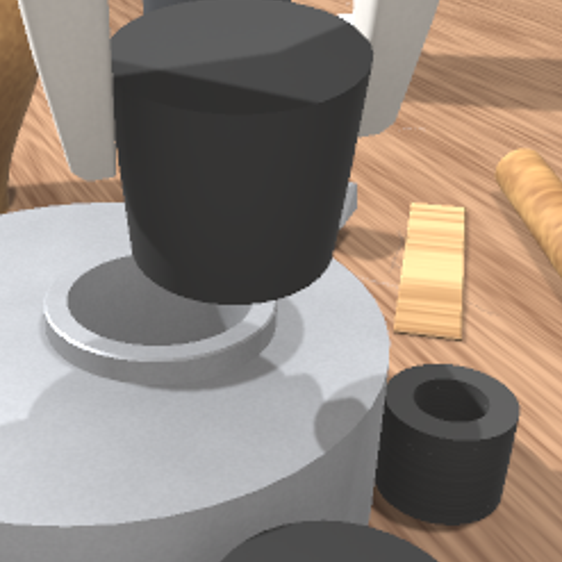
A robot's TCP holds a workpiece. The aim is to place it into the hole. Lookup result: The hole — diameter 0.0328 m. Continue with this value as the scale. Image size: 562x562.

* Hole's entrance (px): (160, 295)
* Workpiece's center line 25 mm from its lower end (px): (236, 84)
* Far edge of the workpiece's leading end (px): (228, 187)
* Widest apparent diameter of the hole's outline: 186 px
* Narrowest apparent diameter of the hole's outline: 93 px
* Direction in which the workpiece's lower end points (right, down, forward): [0.04, 0.76, 0.65]
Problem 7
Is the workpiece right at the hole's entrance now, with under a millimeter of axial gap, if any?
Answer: No
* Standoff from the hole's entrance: 20 mm
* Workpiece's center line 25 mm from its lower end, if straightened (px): (235, 73)
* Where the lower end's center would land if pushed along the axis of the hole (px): (229, 357)
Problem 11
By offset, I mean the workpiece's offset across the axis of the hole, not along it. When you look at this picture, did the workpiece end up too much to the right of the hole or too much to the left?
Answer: right
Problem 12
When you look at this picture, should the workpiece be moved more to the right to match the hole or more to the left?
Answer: left
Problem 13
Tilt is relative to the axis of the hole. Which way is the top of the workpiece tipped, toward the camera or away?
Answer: toward
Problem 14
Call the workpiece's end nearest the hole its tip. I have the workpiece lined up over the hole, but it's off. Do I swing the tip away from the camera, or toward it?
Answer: Toward the camera.
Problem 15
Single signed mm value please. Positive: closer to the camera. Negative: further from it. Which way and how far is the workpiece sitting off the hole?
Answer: 20
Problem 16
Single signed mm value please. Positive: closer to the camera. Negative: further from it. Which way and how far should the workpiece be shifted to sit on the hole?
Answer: -20
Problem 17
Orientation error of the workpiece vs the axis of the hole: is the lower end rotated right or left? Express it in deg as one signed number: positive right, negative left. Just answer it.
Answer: 0.0
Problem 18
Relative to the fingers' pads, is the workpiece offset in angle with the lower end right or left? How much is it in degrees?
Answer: 0.0°
